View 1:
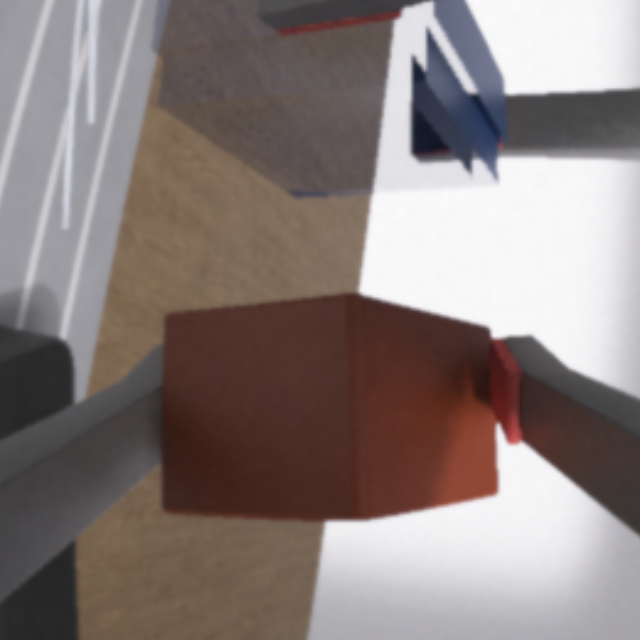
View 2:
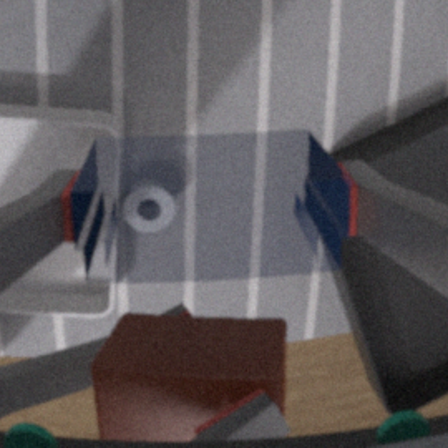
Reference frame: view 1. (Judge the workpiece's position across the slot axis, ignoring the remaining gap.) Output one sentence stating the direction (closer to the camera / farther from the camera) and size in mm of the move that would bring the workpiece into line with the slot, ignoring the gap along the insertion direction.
Move it 5.4 mm farther from the camera.
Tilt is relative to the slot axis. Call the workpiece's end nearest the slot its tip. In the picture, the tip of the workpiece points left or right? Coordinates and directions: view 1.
left
